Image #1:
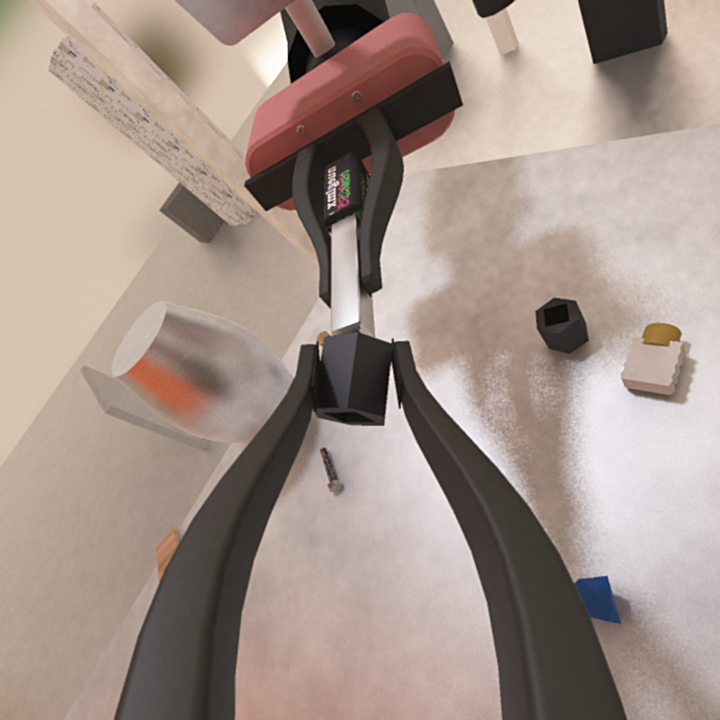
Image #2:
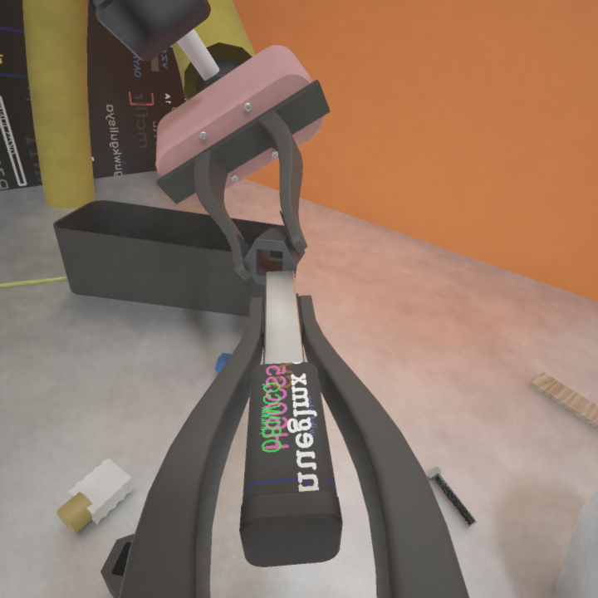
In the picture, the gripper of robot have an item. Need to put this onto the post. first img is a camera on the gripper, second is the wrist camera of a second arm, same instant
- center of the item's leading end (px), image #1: (359, 347)
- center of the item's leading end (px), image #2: (269, 263)
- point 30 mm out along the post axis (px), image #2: (279, 254)
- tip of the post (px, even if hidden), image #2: (280, 281)
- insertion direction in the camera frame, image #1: [-0.04, -0.82, 0.57]

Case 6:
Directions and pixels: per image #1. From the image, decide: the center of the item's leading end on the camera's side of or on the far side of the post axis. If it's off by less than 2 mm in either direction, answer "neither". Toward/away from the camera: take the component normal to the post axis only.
camera's side

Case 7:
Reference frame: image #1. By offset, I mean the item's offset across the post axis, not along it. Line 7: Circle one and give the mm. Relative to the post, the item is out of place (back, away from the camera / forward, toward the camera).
Forward, toward the camera, 7 mm
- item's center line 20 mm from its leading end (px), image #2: (279, 252)
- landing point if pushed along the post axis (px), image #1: (358, 327)
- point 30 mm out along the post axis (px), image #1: (356, 412)
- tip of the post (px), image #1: (353, 340)

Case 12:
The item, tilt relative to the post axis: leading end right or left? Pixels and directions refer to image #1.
right
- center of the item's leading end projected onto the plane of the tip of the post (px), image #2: (269, 271)
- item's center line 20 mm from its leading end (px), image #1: (351, 403)

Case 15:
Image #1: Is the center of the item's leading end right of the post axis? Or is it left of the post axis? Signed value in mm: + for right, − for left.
+2

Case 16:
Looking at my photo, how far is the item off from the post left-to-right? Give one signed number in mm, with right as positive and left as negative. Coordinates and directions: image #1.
+2 mm

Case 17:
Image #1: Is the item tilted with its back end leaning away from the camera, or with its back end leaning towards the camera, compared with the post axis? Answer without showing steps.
away

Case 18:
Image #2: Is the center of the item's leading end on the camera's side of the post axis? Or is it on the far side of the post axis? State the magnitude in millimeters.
camera's side, 5 mm

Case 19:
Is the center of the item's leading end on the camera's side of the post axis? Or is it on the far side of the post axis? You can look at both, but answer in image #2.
camera's side

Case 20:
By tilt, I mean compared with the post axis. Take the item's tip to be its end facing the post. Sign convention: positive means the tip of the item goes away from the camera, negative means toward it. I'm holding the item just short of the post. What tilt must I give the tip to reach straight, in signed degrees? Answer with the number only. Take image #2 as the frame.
8

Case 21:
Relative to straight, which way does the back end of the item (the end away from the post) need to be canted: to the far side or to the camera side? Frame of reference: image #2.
Camera side
